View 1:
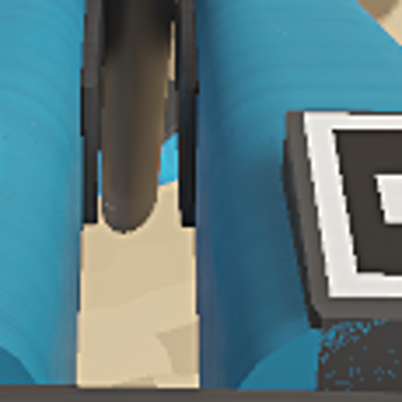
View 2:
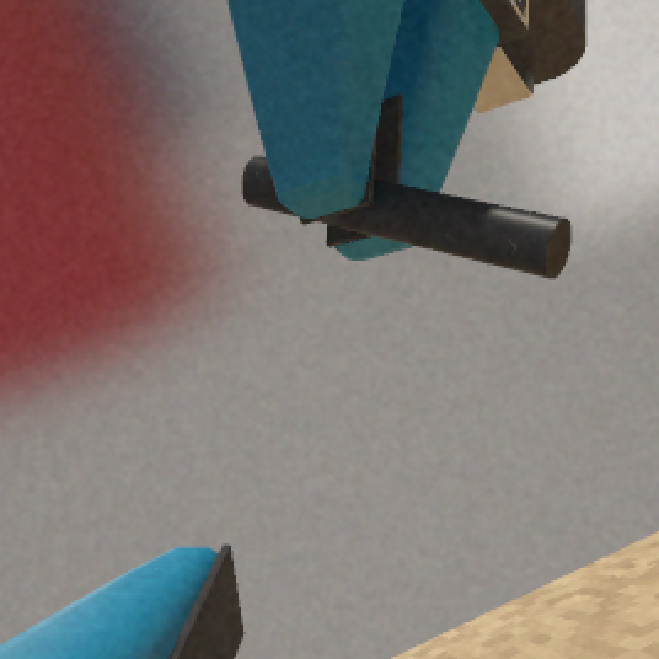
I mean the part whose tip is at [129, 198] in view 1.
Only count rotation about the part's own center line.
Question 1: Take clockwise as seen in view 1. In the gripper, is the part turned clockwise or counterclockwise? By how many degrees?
clockwise, 20°
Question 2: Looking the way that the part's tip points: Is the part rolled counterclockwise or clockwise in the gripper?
clockwise
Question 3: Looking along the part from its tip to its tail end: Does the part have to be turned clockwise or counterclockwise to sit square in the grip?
clockwise
